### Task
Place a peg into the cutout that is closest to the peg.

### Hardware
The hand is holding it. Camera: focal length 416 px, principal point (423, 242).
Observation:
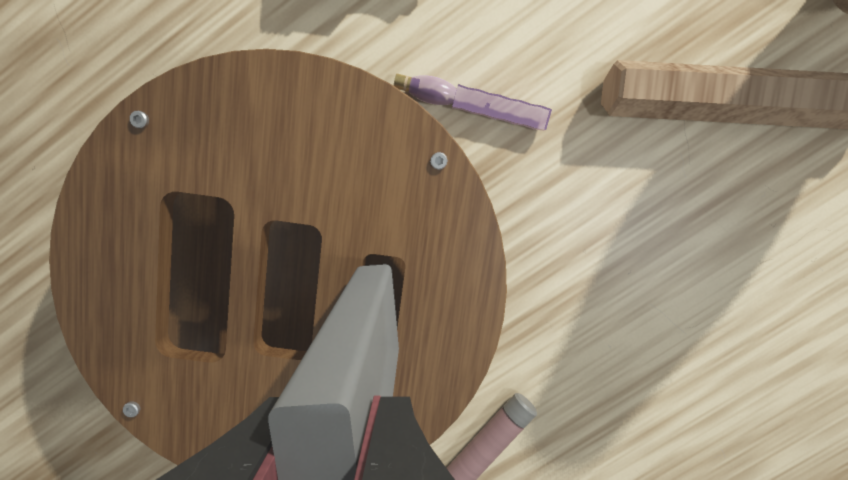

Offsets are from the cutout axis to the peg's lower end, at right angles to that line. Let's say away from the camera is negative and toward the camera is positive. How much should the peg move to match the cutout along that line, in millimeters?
+1.1 mm
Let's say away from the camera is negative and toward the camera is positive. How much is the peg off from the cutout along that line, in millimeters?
-1.1 mm
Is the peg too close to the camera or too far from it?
Too far
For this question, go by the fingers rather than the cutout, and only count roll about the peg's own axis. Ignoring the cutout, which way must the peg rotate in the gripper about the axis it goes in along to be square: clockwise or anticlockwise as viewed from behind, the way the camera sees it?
clockwise
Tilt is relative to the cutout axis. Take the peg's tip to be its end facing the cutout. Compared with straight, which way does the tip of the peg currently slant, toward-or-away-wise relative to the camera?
Toward the camera
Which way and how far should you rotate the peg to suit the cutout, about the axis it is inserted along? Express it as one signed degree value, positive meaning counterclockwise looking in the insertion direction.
-12°
